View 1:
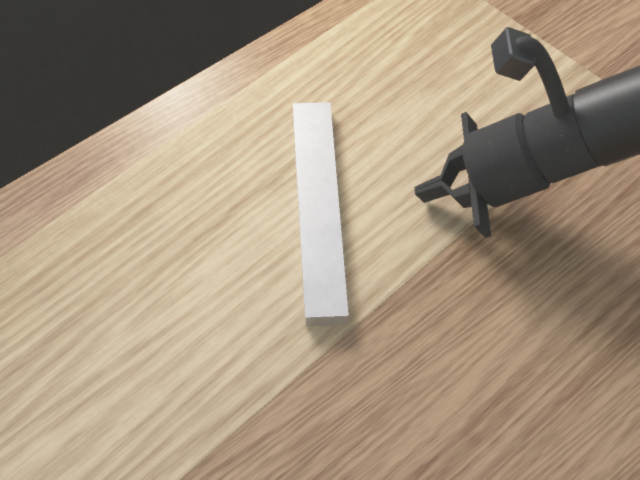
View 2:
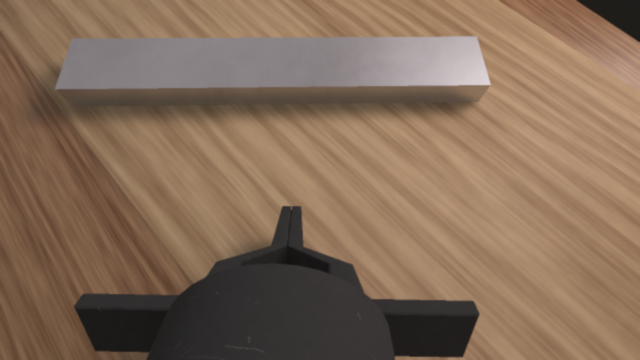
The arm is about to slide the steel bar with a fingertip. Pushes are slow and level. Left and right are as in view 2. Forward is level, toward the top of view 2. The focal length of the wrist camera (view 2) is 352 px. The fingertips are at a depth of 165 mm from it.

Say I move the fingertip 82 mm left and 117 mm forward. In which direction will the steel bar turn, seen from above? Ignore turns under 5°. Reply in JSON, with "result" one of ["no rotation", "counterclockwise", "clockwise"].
{"result": "clockwise"}

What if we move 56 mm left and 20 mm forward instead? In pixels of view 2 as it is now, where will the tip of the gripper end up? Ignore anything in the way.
[179, 180]
